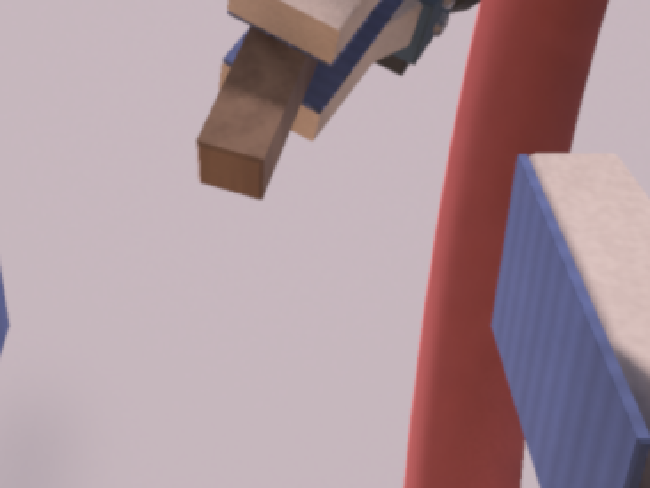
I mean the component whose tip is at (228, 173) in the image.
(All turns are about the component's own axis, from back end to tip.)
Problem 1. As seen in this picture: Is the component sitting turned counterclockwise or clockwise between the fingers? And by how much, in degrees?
5 degrees counterclockwise

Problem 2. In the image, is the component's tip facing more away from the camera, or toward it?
toward

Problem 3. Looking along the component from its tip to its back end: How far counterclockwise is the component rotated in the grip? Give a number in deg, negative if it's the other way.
5

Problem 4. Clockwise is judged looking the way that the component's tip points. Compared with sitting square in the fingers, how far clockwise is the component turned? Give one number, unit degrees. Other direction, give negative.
5
